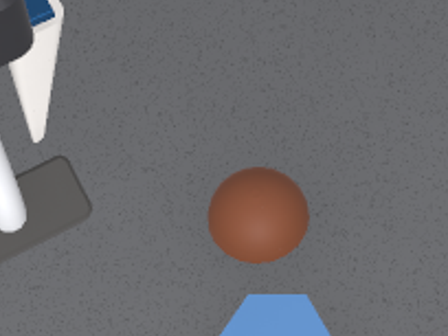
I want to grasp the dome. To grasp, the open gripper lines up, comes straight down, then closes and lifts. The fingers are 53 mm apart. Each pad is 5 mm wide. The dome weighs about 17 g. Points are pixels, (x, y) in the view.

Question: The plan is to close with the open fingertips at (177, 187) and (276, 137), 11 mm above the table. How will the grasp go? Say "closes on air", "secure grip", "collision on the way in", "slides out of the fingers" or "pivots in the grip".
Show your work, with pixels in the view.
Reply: Way in: clear.
Between the pads: nothing. They close 4 mm to the side of it.
Answer: closes on air
